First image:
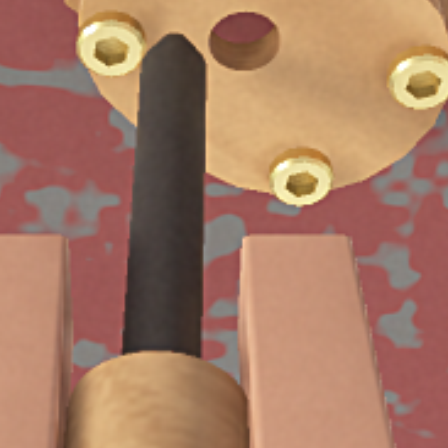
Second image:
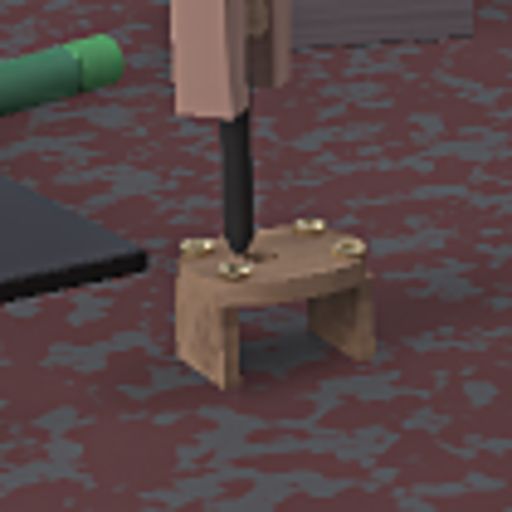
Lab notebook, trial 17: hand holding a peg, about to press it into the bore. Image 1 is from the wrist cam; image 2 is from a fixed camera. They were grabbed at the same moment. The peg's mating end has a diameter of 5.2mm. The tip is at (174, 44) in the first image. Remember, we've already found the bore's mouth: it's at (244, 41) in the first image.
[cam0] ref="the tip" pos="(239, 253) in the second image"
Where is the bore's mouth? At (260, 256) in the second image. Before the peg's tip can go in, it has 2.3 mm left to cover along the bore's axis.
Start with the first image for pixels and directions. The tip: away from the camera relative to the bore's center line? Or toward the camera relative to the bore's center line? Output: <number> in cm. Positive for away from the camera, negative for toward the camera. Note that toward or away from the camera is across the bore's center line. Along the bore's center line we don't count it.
-0.17
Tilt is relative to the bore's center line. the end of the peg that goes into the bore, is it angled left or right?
right
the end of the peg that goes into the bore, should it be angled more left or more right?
left
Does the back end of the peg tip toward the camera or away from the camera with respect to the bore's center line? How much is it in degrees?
0°
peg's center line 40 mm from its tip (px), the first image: (158, 429)
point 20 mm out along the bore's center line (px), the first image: (255, 203)
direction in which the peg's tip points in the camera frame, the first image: [0.03, -0.70, 0.71]
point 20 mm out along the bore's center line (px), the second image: (257, 142)
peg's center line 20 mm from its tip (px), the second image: (236, 138)
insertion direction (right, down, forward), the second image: [0.03, 0.96, 0.29]
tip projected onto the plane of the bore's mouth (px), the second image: (240, 266)
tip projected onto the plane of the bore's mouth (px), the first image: (174, 27)
